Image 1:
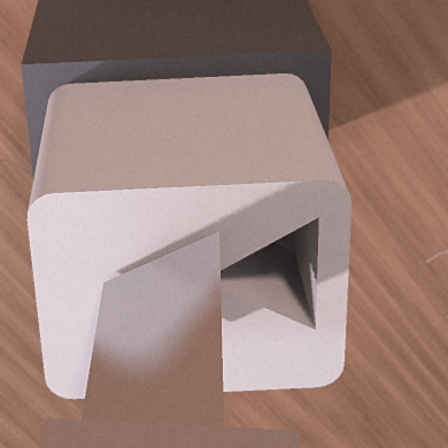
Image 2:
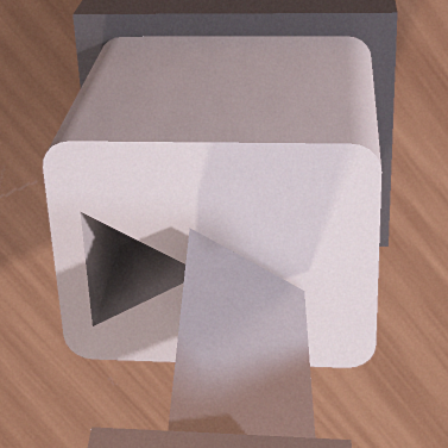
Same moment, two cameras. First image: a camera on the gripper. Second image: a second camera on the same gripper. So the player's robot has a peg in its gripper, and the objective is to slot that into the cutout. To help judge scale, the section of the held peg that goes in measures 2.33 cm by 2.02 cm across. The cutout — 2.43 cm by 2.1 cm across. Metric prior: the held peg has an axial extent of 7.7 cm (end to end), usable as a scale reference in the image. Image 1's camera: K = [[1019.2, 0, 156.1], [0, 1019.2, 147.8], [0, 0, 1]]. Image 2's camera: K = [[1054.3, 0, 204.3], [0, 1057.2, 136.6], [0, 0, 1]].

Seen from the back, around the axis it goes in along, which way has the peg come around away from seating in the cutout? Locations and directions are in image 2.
Clockwise
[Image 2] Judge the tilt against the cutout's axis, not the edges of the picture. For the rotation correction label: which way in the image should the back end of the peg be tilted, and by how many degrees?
Left, 4°
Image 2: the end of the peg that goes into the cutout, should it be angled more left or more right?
right
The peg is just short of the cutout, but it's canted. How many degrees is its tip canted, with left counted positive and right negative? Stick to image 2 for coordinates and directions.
+4°
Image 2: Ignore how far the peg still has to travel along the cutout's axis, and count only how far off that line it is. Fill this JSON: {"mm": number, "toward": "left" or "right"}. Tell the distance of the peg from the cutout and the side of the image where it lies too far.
{"mm": 18.1, "toward": "right"}
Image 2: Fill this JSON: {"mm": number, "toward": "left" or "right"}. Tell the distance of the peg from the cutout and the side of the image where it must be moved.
{"mm": 18.1, "toward": "left"}
